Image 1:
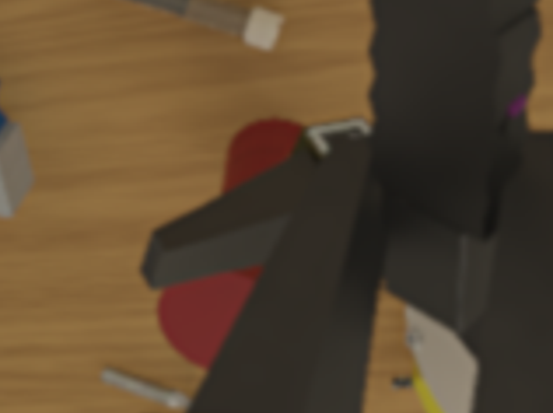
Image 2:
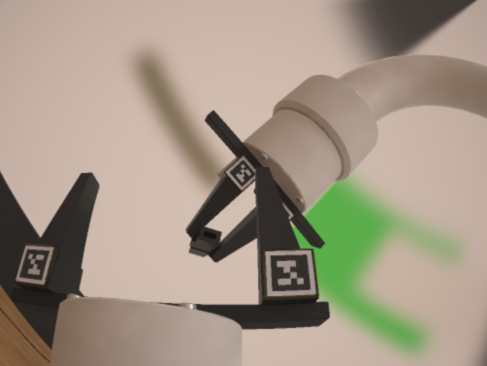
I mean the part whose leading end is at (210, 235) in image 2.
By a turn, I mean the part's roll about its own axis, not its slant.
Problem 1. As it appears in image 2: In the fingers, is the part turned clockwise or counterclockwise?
Counterclockwise
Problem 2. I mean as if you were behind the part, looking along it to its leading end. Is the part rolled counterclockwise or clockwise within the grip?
Clockwise
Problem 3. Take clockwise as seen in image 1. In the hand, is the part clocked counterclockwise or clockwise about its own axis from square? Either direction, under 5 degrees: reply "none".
Clockwise
